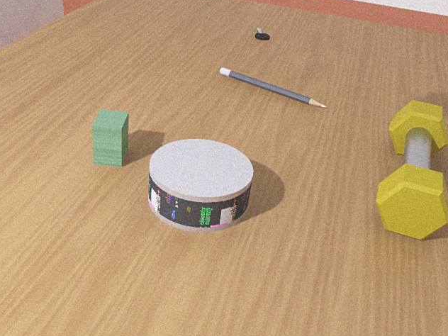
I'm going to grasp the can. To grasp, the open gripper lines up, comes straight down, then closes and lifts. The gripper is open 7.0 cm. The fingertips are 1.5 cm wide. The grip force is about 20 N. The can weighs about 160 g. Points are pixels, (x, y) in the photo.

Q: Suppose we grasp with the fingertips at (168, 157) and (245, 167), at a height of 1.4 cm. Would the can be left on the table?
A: Yes
